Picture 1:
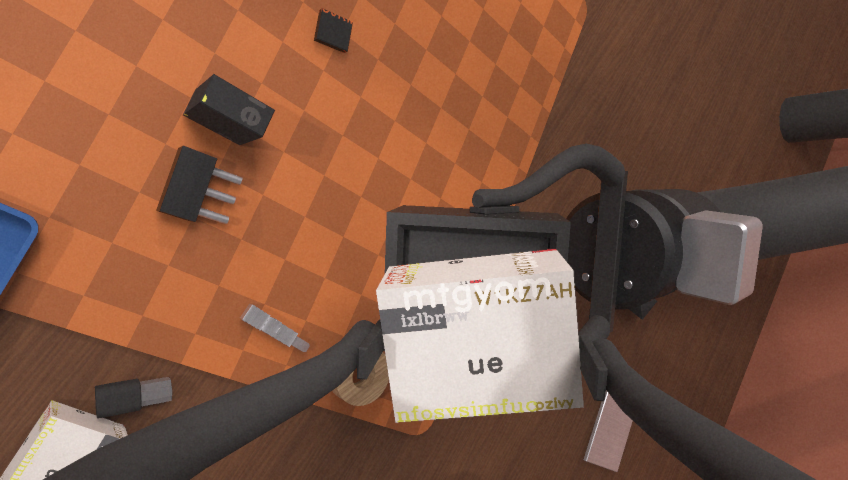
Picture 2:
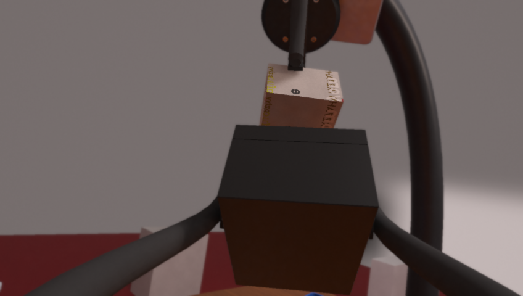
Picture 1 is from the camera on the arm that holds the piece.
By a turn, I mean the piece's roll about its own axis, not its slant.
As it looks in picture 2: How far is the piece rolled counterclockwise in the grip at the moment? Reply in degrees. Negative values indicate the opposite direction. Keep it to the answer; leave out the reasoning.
-9
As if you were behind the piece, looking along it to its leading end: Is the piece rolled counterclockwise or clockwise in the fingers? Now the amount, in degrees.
9° counterclockwise
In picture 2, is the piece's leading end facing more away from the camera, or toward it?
Toward
